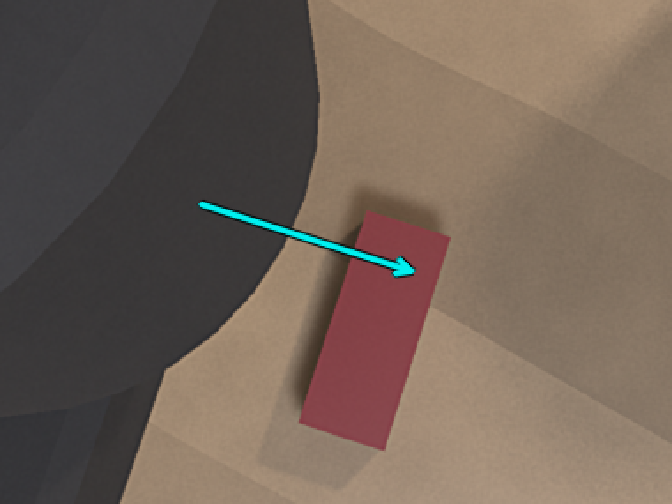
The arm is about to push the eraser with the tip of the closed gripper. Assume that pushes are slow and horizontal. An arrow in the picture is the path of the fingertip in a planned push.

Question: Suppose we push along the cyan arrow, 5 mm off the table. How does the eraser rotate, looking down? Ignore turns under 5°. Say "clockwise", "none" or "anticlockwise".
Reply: clockwise
